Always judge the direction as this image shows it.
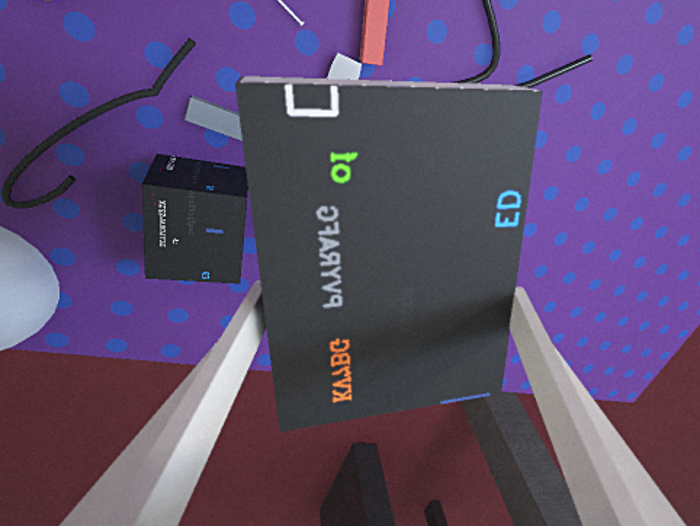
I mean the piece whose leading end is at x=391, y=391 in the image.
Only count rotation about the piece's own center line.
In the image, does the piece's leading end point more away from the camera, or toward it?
Away

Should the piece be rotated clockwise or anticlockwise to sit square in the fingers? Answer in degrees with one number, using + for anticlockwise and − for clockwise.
-13.1
